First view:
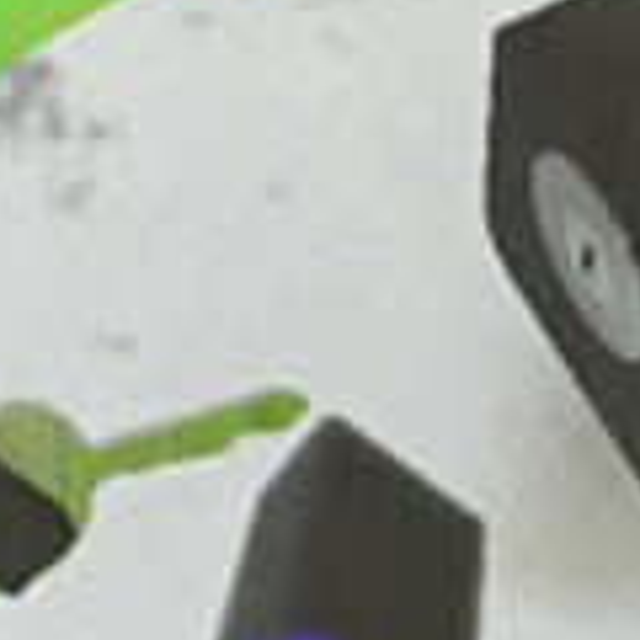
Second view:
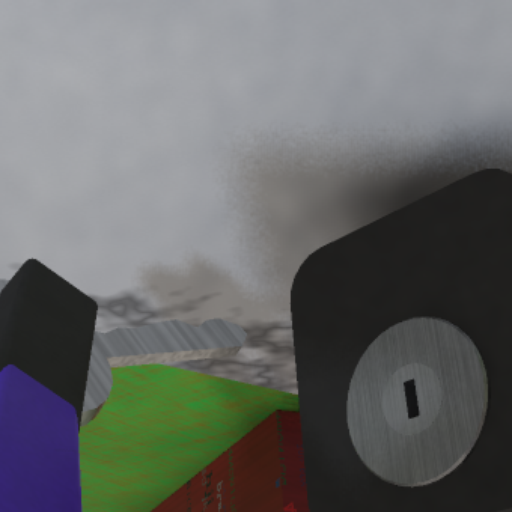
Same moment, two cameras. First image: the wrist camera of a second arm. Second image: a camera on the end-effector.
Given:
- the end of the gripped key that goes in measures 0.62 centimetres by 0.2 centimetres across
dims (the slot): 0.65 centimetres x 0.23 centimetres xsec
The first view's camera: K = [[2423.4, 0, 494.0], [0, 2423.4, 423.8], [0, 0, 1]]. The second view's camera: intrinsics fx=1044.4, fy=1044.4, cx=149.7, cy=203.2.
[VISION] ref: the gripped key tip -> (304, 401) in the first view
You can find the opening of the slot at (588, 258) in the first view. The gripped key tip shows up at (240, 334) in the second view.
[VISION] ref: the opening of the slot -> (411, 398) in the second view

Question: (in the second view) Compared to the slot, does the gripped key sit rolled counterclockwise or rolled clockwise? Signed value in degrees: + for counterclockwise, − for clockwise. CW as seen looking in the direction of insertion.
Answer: 28

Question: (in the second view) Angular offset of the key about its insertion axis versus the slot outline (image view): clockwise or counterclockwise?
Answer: counterclockwise

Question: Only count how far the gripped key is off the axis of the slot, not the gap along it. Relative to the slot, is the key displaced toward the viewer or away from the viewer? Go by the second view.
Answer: Away from the viewer

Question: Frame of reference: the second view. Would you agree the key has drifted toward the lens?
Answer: No

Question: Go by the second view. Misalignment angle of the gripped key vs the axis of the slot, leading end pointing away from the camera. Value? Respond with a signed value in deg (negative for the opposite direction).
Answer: 9

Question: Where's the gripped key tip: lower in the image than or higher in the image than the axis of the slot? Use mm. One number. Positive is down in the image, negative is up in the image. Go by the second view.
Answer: -0.6
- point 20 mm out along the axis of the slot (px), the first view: (448, 326)
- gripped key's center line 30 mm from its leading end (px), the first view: (81, 473)
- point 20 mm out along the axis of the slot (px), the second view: (332, 371)
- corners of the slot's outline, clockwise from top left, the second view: (403, 382), (414, 378), (419, 415), (408, 419)
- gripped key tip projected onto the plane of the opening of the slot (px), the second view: (409, 394)
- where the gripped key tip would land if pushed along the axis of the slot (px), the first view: (589, 263)
